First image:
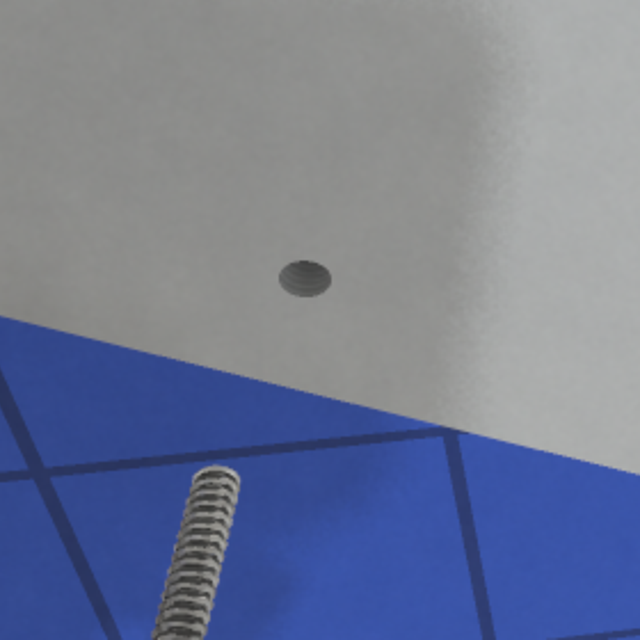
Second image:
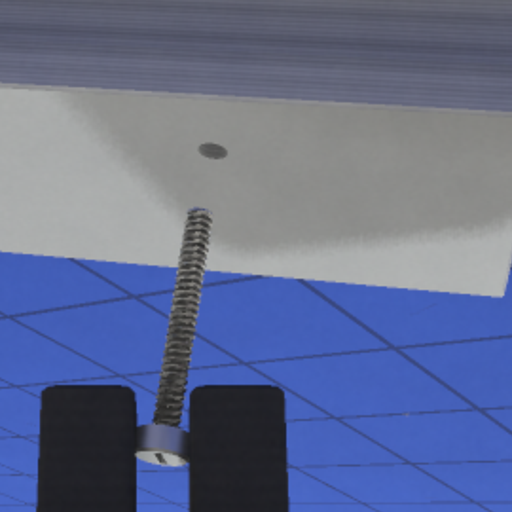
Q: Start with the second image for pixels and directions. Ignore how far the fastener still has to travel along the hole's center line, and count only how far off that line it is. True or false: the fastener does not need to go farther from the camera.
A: False

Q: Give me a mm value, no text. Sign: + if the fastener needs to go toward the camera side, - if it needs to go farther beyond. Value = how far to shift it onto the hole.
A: -7.2

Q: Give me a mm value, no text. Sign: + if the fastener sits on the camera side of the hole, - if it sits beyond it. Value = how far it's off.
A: 7.2
